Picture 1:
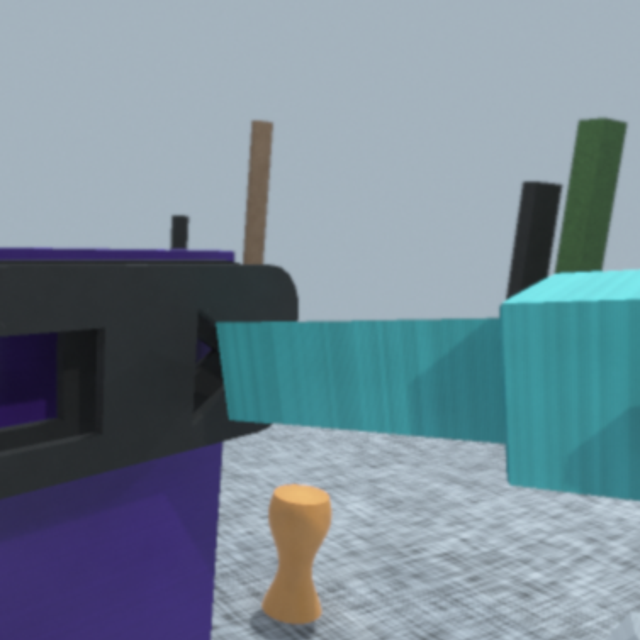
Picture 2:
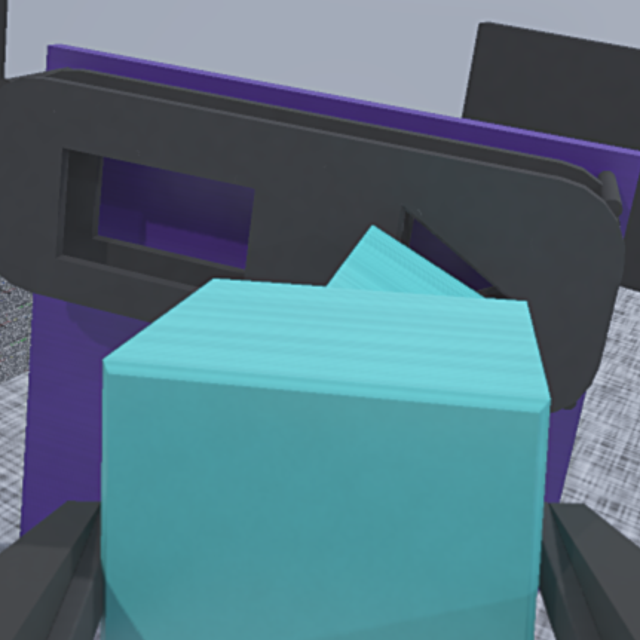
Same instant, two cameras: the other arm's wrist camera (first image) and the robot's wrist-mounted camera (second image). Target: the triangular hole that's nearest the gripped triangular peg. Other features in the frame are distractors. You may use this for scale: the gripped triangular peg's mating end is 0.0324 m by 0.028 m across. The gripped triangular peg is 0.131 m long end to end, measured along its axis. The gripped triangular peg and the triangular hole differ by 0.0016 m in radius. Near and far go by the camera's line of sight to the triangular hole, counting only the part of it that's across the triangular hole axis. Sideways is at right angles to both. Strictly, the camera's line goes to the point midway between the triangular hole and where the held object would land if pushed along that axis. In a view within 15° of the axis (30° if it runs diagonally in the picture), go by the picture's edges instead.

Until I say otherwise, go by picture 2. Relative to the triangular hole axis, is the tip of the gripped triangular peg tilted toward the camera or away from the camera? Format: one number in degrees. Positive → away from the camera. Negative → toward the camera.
8.8

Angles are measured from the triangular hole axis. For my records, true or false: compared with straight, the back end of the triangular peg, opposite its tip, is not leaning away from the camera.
True

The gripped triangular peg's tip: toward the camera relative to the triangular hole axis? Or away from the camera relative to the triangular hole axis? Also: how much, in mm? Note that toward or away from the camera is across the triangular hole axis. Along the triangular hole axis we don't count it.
Toward, 2 mm

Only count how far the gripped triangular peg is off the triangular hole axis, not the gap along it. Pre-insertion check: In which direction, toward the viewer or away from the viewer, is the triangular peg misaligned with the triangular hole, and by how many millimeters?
Toward the viewer, 2 mm

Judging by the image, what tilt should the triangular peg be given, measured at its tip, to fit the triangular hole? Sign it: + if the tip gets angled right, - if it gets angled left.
2.3°

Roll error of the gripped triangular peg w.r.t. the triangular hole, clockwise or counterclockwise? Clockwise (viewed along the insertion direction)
Counterclockwise

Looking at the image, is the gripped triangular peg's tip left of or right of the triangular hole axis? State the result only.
Left
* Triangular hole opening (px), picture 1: [219, 365]
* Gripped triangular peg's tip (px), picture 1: [239, 365]
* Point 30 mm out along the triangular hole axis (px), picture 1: [287, 380]
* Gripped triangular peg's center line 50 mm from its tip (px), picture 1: [379, 369]
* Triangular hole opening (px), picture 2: [433, 289]
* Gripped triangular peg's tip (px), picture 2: [407, 293]
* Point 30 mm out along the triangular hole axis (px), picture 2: [414, 334]
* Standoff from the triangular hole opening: 14 mm
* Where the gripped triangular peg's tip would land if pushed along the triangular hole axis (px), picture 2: [416, 274]
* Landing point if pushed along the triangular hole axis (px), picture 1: [209, 358]
